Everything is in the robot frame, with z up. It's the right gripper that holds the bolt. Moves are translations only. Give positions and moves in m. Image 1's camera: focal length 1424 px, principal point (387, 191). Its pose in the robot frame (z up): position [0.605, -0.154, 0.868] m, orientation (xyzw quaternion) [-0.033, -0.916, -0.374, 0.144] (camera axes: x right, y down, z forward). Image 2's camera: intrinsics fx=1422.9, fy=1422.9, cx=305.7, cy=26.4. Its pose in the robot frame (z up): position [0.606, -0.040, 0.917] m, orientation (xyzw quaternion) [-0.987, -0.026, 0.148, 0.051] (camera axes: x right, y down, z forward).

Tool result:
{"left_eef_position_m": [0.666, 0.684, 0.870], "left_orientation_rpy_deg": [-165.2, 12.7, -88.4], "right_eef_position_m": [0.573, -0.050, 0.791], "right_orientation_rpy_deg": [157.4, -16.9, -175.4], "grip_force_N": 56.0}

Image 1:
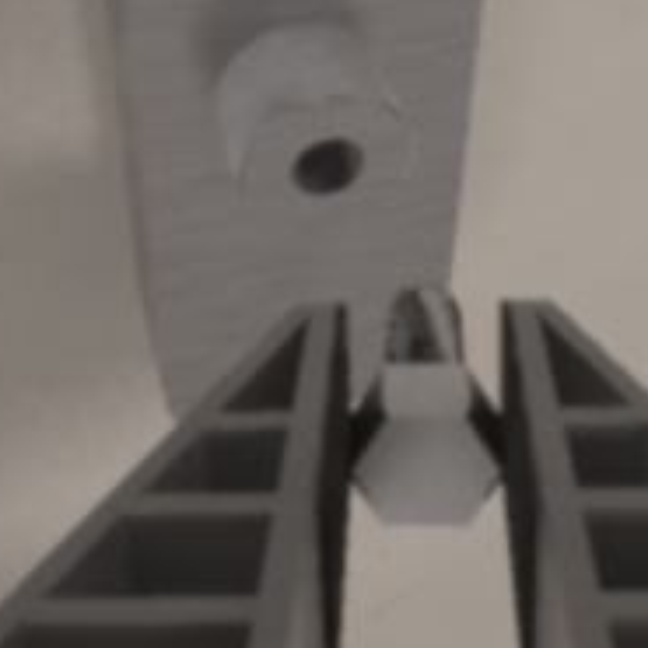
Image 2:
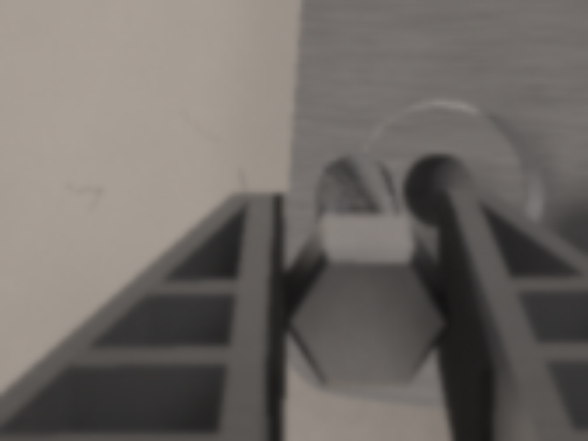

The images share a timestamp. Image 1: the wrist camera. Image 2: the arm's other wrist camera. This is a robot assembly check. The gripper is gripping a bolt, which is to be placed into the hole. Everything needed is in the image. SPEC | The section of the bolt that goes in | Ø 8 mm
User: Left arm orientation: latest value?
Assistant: [-165.2, 12.7, -88.4]
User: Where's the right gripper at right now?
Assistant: [0.573, -0.050, 0.791]
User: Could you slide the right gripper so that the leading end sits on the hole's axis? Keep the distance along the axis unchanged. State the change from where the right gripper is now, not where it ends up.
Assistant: [0.004, 0.000, 0.000]
